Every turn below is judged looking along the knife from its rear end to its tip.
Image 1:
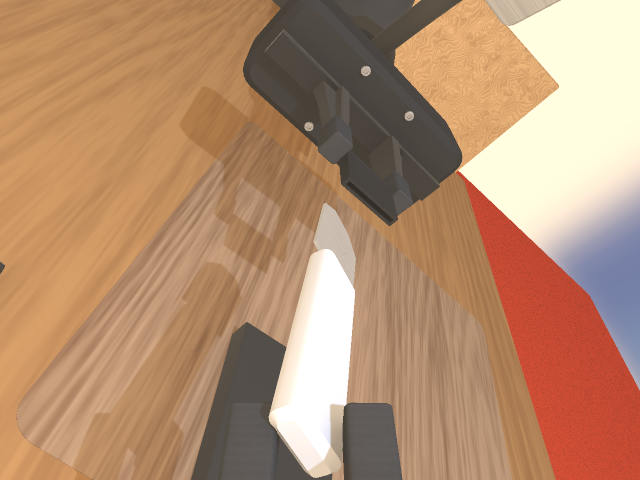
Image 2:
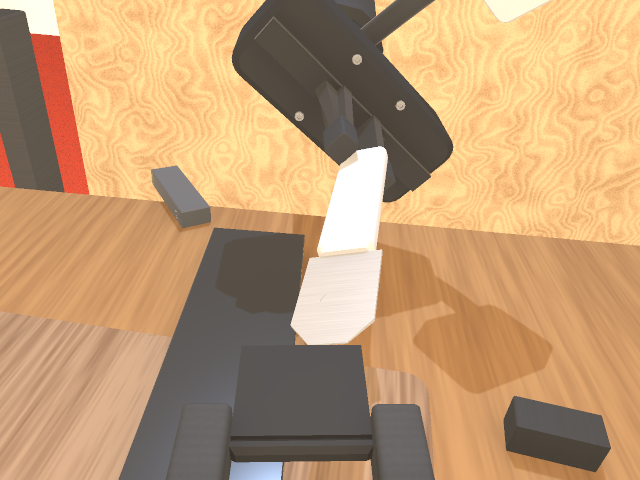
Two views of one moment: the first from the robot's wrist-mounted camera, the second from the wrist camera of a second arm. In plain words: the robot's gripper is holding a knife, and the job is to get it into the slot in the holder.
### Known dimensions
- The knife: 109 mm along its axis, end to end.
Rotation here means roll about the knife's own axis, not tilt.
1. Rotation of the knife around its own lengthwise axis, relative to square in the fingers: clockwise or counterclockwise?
Counterclockwise
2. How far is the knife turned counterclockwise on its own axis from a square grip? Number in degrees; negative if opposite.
28
